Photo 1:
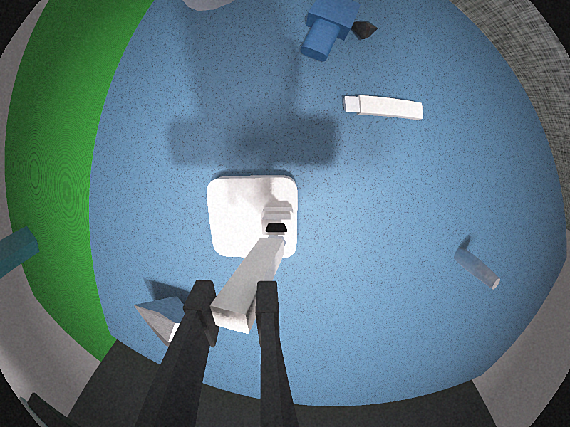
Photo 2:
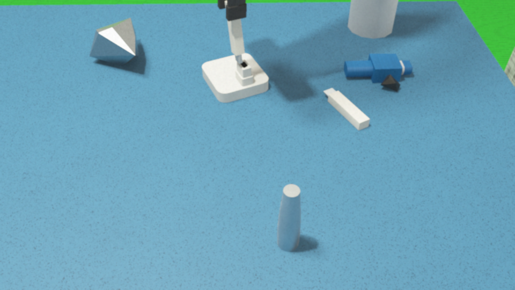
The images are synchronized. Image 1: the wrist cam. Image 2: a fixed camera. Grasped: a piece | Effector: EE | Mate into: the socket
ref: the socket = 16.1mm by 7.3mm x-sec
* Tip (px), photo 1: (276, 238)
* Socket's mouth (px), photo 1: (276, 227)
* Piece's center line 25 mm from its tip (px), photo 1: (266, 256)
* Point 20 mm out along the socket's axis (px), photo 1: (274, 239)
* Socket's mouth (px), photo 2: (243, 64)
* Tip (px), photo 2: (239, 61)
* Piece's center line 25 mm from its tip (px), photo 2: (236, 43)
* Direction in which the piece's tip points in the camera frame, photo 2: [0.10, 0.83, 0.56]
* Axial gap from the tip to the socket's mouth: 6 mm
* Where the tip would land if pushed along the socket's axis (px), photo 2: (239, 65)
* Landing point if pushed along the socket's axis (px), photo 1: (276, 235)
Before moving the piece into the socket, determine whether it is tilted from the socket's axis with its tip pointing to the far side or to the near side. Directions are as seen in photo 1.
Near side
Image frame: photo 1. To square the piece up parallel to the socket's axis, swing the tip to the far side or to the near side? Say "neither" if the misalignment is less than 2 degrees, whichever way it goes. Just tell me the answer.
Far side
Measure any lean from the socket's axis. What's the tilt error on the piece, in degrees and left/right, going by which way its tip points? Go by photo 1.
11° right
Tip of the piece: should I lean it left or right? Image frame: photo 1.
Left.
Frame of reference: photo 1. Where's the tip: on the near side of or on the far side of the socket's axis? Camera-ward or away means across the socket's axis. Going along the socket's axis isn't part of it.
Far side
